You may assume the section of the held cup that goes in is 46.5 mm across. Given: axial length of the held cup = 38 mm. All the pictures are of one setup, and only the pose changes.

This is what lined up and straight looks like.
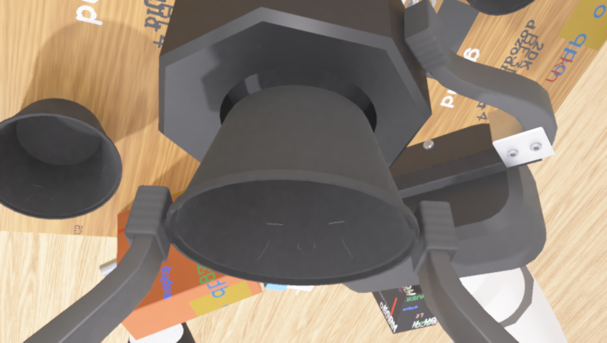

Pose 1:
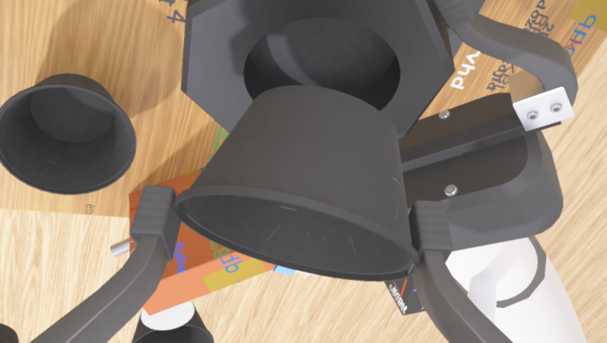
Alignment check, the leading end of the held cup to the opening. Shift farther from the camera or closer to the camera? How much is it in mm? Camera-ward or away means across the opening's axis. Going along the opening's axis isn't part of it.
2.9 mm closer
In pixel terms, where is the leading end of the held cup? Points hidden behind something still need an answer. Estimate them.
(322, 130)
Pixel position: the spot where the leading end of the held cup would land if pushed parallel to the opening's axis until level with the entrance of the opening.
(322, 87)
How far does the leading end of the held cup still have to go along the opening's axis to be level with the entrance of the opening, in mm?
17.9 mm

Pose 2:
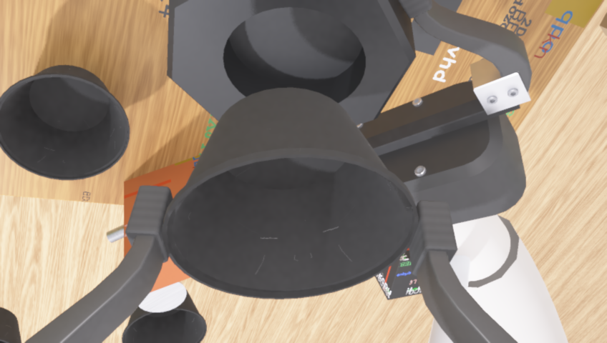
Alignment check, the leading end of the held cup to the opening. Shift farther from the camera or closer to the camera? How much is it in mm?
3.4 mm closer
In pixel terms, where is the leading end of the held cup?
(284, 144)
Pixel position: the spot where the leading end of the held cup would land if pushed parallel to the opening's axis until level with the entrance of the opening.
(289, 73)
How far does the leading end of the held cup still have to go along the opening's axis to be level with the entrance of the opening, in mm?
32.1 mm

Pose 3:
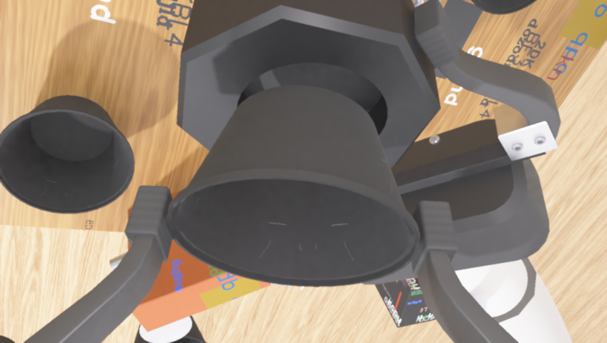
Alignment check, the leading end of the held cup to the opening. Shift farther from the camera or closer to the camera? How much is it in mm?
3.7 mm farther
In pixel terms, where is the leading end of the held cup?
(302, 136)
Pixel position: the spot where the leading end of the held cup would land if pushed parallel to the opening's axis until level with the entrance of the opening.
(304, 110)
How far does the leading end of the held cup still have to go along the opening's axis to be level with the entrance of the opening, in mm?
10.6 mm

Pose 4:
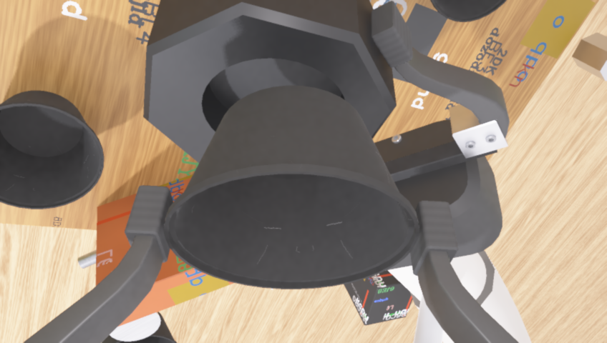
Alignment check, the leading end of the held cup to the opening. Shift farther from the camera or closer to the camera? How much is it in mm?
7.1 mm farther
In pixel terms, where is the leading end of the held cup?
(292, 137)
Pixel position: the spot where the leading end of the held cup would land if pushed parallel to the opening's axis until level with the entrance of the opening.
(293, 100)
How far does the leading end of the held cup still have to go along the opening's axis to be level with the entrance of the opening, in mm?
16.3 mm

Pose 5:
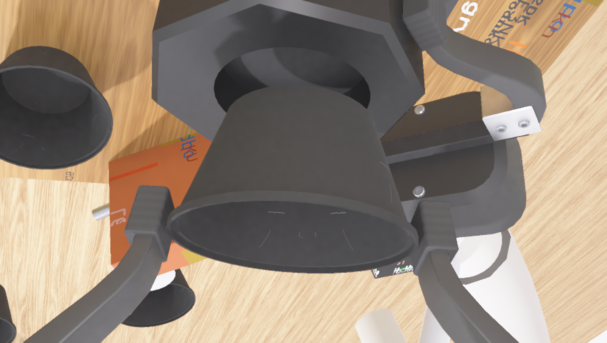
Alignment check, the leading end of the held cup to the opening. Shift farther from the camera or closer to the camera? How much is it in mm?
1.6 mm farther
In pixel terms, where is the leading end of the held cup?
(299, 128)
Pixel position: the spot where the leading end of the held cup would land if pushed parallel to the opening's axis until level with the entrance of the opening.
(301, 96)
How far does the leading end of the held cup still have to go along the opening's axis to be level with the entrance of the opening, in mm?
12.1 mm

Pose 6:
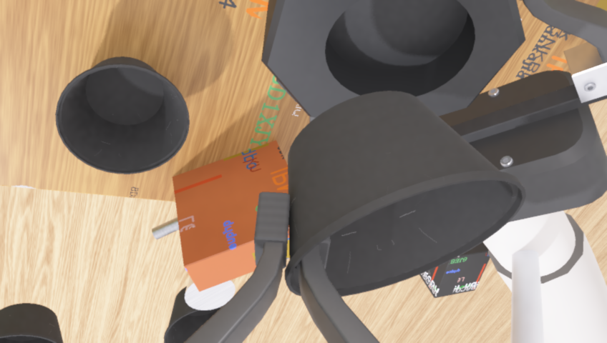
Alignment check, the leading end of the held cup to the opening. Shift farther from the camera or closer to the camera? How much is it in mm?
3.7 mm closer
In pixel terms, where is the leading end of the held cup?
(357, 142)
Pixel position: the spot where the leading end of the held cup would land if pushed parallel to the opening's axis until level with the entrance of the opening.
(354, 63)
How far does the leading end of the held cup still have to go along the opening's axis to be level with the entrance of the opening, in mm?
35.5 mm

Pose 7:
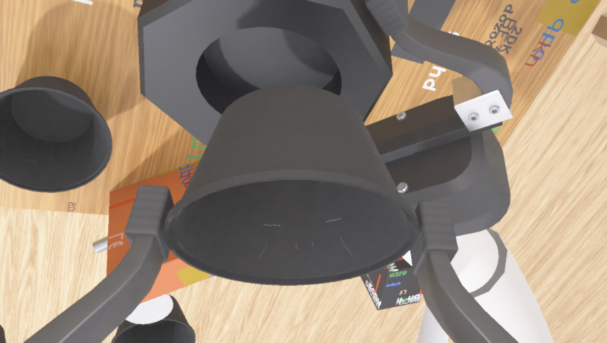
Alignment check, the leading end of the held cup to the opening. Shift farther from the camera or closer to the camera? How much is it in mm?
2.5 mm farther
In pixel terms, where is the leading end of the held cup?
(290, 135)
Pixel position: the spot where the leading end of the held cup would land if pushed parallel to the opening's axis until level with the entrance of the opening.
(293, 82)
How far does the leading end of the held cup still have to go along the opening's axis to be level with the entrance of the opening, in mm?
23.1 mm
